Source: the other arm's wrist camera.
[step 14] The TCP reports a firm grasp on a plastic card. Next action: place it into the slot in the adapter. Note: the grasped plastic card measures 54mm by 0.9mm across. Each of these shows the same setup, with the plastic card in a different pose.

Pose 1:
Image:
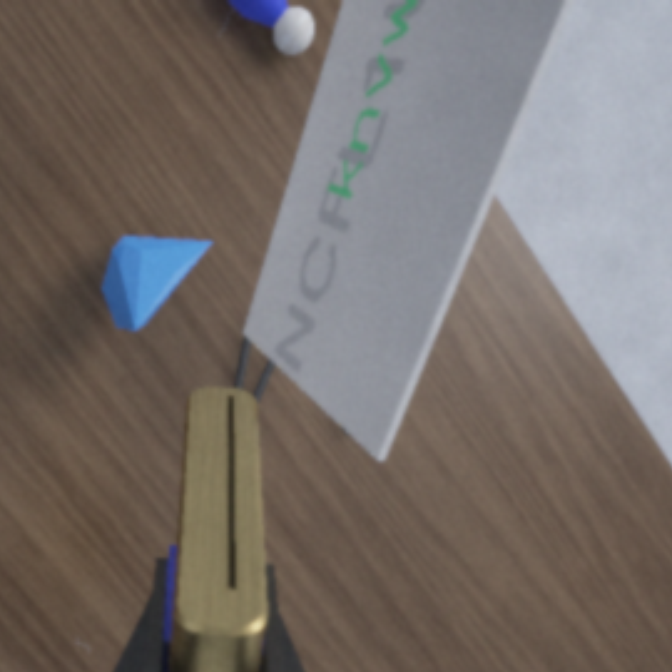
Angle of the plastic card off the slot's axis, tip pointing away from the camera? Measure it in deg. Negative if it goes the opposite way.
-15
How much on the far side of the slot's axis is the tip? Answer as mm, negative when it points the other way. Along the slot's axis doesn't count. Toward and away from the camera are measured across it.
-1.6
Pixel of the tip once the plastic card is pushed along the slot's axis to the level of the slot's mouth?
[284, 490]

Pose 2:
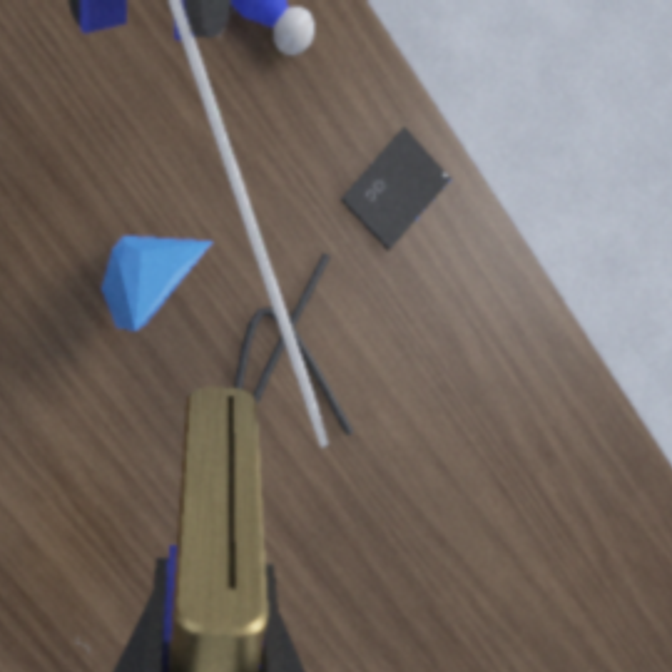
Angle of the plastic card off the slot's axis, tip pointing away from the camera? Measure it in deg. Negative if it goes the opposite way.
-21
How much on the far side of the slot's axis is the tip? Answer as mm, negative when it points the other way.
+4.4
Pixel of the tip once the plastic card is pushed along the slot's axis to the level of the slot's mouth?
[304, 472]

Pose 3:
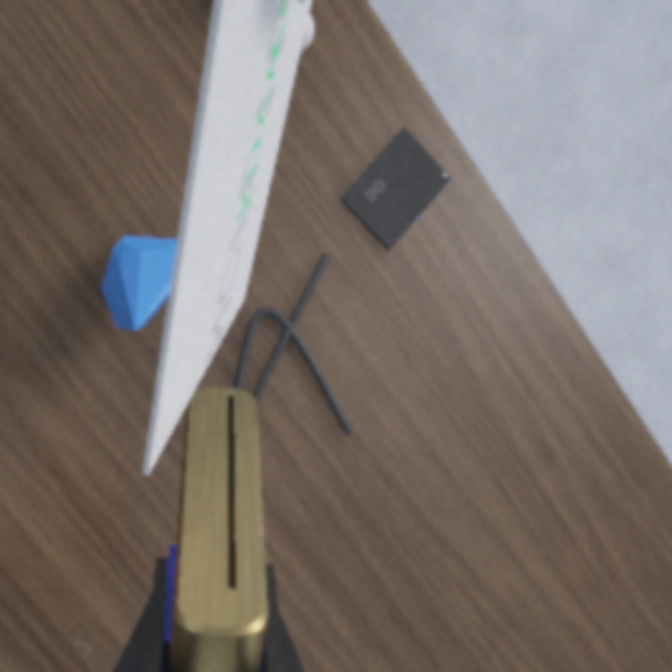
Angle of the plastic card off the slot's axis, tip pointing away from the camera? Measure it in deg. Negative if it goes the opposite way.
+7
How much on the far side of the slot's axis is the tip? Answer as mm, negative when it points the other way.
+13.4
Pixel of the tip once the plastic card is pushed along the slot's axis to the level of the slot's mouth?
[194, 432]

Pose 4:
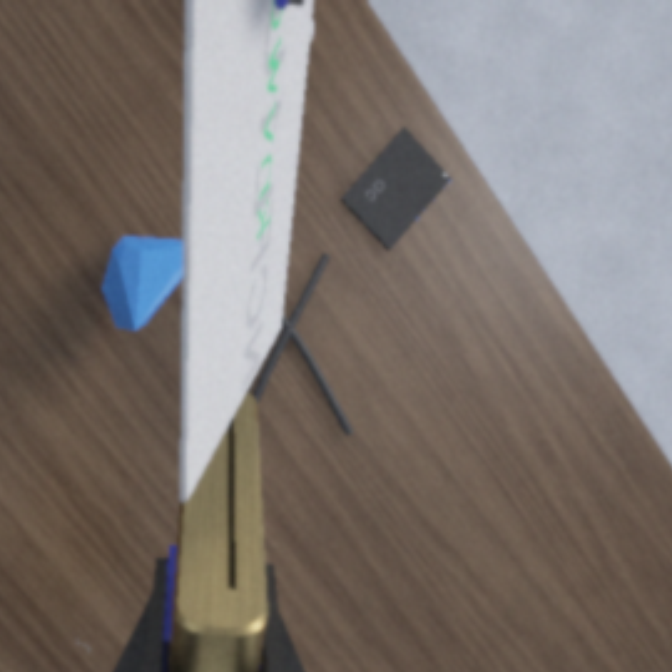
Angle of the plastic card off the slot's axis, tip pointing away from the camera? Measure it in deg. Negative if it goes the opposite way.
+3
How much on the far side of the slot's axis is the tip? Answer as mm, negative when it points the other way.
+7.8
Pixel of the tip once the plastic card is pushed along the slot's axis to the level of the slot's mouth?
[231, 452]

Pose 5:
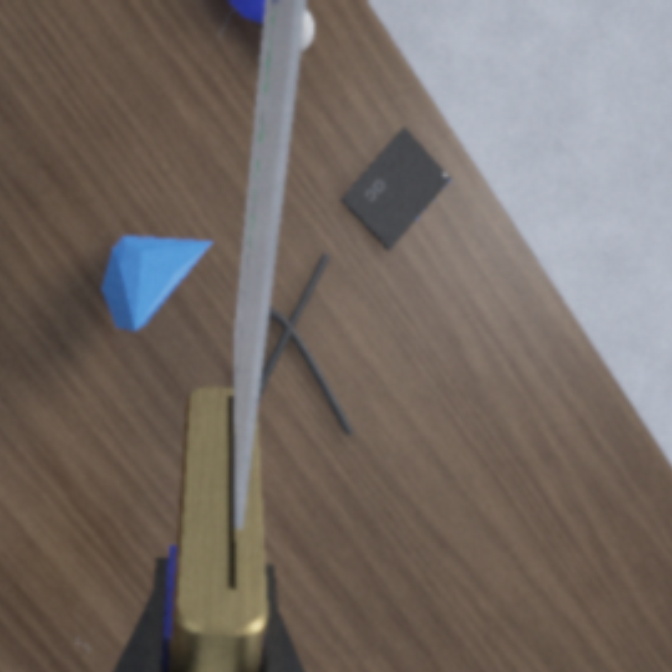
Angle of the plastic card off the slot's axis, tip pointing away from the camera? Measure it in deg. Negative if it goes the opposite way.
0
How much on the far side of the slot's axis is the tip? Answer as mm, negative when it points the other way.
0.0
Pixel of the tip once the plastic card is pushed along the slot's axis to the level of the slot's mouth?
[231, 479]

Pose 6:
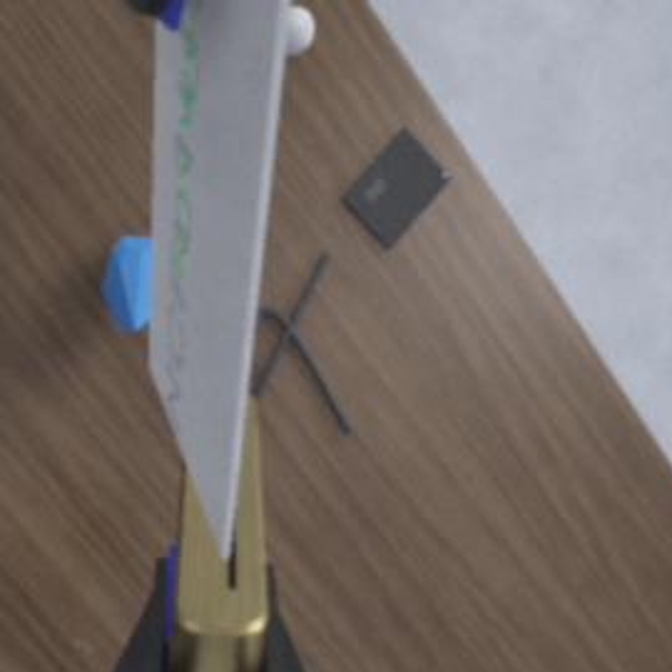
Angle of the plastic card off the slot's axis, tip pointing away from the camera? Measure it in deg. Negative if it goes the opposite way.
0
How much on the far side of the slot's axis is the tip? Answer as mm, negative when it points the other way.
-4.1
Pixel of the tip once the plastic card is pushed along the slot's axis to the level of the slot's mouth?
[180, 490]

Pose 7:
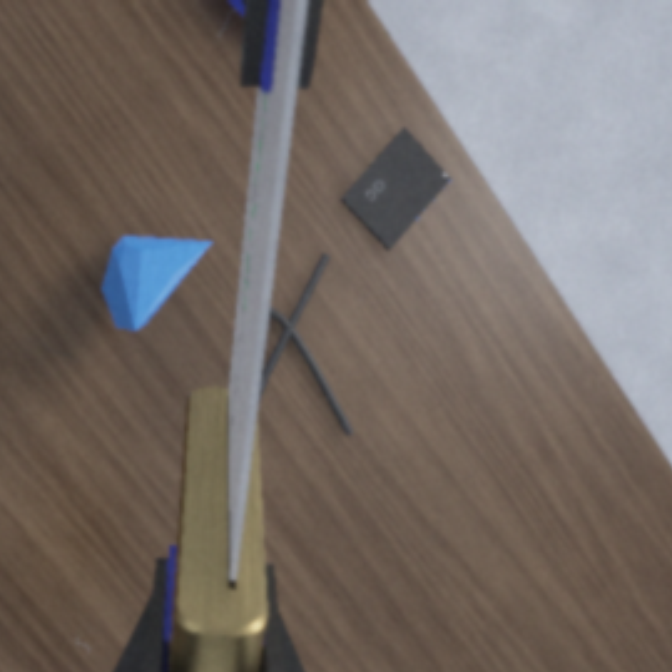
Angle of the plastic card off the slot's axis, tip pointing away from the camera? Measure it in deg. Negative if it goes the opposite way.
0
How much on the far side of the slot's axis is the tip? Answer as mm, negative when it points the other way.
-0.1
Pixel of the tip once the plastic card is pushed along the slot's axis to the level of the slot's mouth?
[231, 479]

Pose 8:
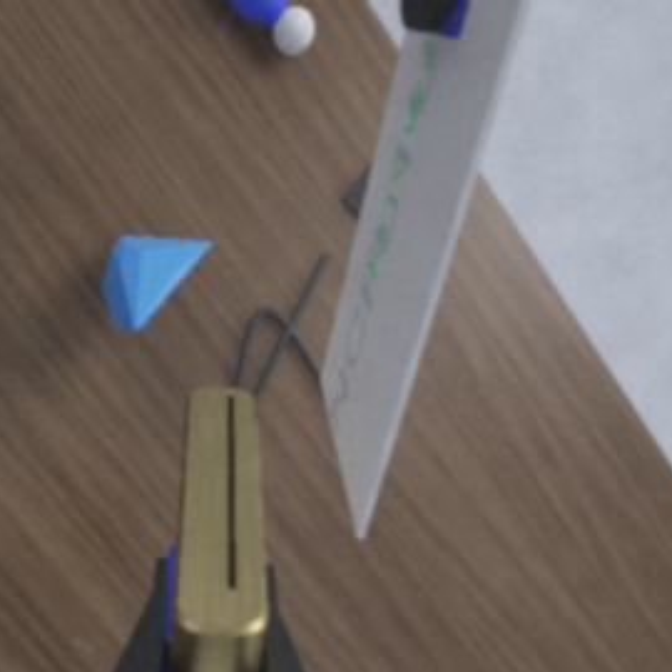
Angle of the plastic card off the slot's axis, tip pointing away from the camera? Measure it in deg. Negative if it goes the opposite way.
-7
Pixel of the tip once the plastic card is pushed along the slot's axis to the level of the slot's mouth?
[331, 480]
